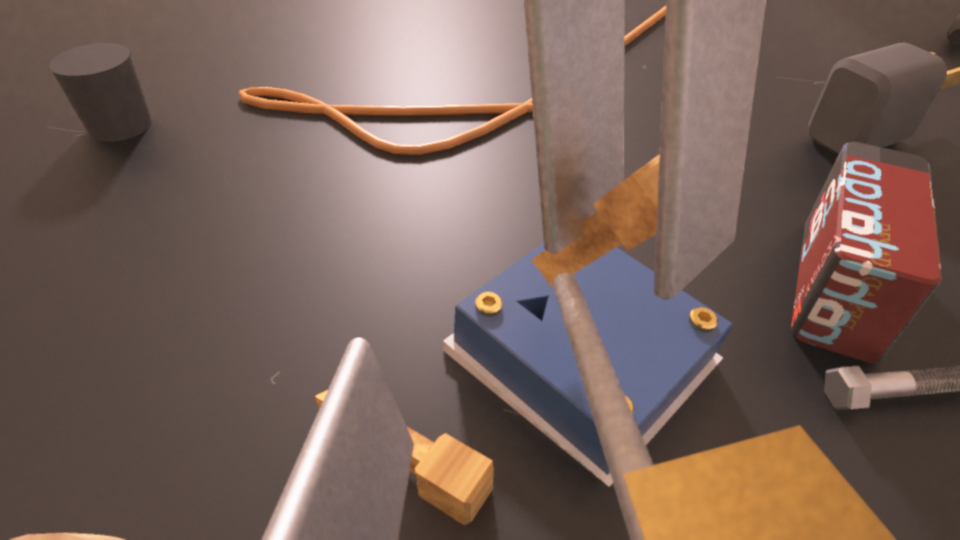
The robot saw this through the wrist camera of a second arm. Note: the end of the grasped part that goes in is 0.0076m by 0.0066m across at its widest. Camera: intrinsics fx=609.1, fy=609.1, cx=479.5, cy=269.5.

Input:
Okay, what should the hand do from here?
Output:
Tilt the grasped part's back end 23° left and 17° to the far side, pivoting on its tip. Move the grasped part 1 mm left and 1 mm to the near side. Then push it straight in.
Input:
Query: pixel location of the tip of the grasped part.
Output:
(547, 268)
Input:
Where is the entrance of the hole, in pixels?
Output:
(535, 305)
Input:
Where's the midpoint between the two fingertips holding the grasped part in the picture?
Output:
(636, 246)
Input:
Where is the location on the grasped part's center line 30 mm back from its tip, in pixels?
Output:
(627, 214)
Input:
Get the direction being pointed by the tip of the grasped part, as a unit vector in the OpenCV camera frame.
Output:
[-0.38, 0.33, 0.86]
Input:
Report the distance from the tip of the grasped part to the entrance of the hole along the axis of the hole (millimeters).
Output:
12 mm
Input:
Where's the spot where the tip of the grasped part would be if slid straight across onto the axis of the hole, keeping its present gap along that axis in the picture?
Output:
(542, 272)
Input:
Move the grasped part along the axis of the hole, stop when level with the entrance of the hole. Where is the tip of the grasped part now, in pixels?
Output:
(540, 302)
